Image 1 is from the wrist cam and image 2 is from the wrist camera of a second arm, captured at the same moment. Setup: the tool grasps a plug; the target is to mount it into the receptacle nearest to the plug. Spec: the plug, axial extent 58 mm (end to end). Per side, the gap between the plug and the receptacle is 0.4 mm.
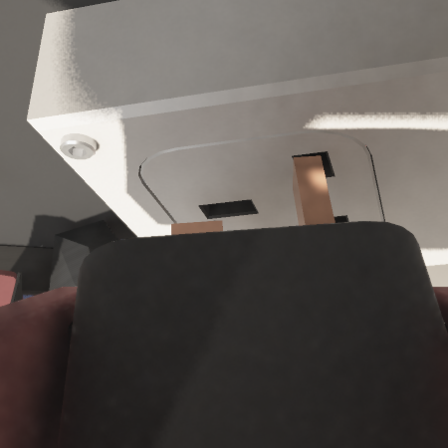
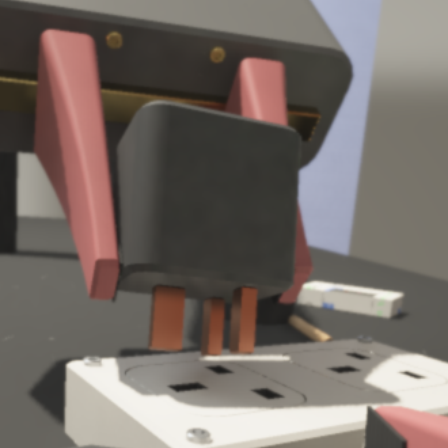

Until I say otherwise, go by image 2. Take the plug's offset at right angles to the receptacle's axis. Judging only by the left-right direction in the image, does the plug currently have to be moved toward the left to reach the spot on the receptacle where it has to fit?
No
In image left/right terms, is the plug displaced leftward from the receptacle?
Yes
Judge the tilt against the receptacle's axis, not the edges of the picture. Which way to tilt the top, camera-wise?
Toward the camera.
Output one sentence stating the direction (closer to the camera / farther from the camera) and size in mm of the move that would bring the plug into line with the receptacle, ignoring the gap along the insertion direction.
Move it 4.5 mm closer to the camera.
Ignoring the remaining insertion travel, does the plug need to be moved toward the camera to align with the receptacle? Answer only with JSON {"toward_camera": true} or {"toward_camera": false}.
{"toward_camera": true}
